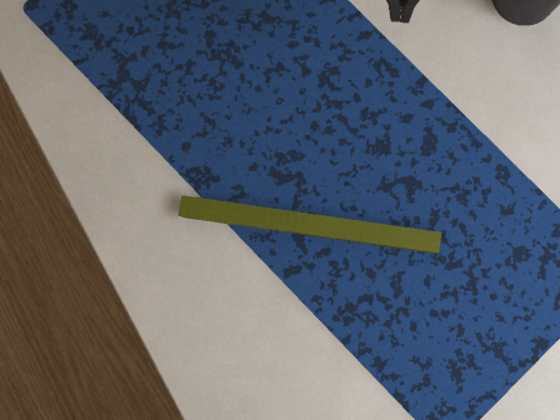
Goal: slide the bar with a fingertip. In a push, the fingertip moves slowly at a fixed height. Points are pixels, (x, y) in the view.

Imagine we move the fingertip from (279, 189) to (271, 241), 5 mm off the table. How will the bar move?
It slides, and turns counterclockwise by about 20° (seen from above).
